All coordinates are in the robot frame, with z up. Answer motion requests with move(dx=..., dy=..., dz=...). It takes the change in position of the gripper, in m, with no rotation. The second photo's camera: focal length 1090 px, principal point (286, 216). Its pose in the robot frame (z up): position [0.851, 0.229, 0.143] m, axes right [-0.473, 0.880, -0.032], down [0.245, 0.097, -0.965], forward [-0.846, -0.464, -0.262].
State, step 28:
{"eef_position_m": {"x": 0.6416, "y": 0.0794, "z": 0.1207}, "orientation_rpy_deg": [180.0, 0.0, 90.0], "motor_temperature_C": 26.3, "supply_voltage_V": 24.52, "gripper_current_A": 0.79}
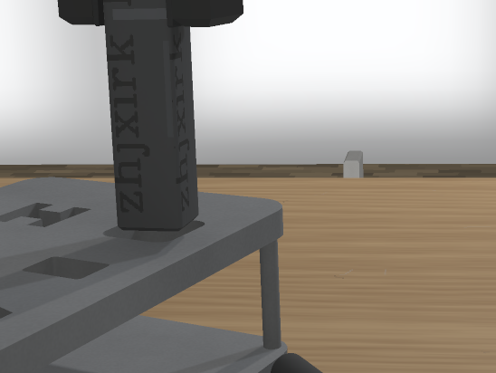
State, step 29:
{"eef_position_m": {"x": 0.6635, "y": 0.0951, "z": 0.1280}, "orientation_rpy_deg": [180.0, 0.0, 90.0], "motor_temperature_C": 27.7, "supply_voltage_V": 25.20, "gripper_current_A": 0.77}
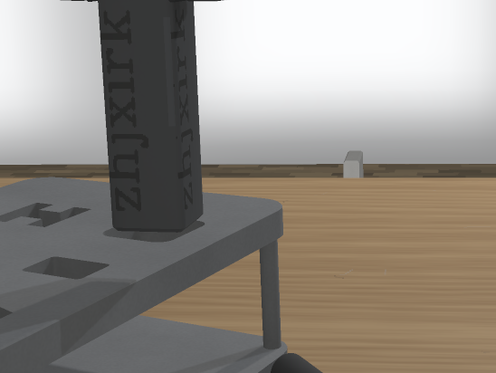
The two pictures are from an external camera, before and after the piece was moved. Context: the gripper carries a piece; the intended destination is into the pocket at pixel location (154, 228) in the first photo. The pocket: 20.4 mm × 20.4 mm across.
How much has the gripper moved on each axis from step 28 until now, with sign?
{"x": 0.0219, "y": 0.0157, "z": 0.0073}

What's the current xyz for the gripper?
{"x": 0.6635, "y": 0.0951, "z": 0.1280}
